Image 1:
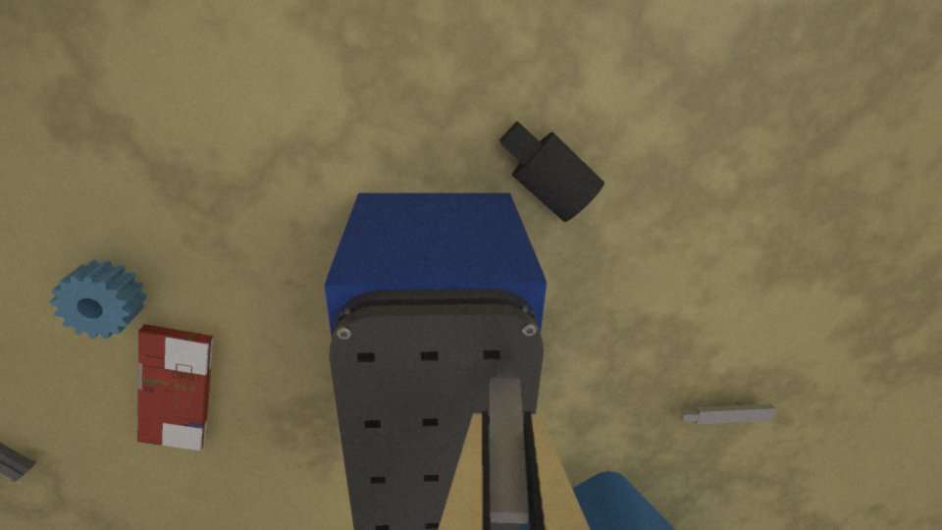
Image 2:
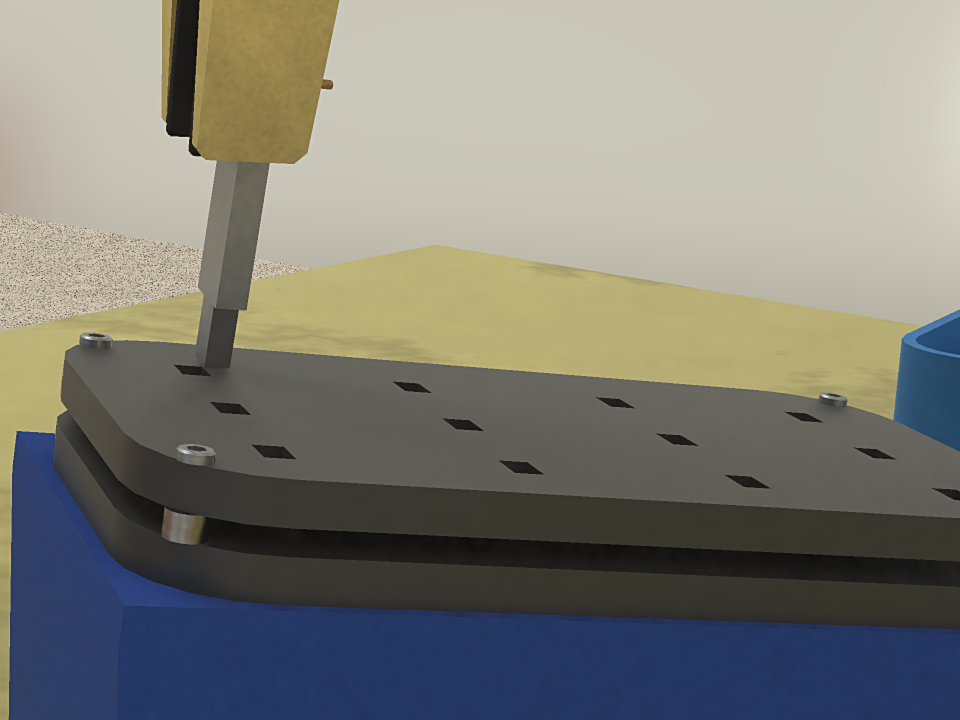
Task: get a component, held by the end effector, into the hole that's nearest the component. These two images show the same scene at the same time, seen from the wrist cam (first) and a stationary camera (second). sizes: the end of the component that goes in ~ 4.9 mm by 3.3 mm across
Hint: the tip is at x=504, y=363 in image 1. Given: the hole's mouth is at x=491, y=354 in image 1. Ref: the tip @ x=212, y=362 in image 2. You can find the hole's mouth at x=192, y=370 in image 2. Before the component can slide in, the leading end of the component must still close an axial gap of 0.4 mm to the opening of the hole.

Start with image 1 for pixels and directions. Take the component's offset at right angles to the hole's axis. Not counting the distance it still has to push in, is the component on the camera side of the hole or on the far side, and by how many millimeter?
On the far side, 4.1 mm.

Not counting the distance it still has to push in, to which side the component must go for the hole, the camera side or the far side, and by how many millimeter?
To the camera side, 4.1 mm.

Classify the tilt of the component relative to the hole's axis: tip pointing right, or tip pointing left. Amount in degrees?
5° right

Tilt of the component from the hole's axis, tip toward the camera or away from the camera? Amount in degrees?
1° away

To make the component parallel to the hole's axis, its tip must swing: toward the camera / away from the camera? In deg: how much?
1° toward
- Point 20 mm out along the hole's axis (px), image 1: x=498, y=402
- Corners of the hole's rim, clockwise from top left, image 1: x=483, y=350, x=500, y=350, x=499, y=359, x=482, y=359
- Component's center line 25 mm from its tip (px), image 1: x=506, y=425
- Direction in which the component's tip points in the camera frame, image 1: [0.03, -0.52, 0.85]
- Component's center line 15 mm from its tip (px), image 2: x=229, y=248
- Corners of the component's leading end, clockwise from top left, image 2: x=194, y=355, x=219, y=356, x=229, y=369, x=204, y=367
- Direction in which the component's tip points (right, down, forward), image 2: [-0.18, 0.95, 0.27]
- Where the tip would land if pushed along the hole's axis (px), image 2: x=211, y=365
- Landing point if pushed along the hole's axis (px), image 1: x=504, y=363
